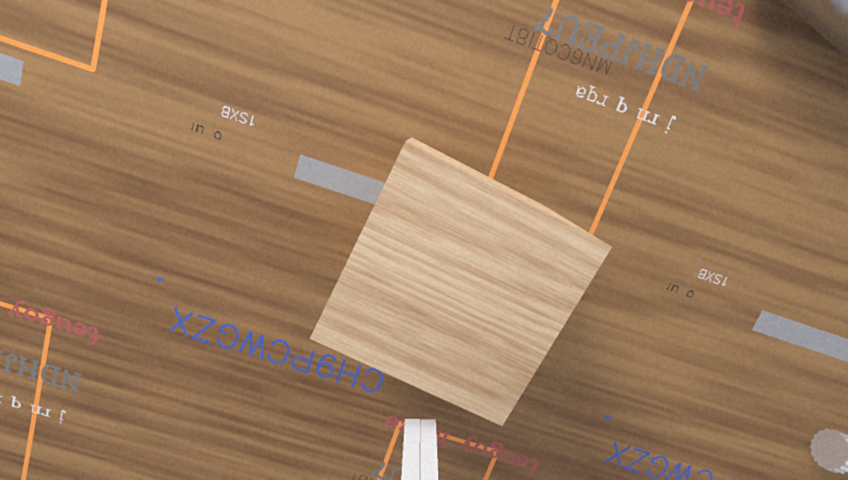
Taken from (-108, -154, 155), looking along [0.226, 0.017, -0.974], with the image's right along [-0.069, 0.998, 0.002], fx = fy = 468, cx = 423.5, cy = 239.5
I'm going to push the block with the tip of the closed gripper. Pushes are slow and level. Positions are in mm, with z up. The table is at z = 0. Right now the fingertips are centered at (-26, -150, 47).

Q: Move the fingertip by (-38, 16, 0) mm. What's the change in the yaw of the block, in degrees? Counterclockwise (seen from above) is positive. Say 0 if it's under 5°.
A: 32
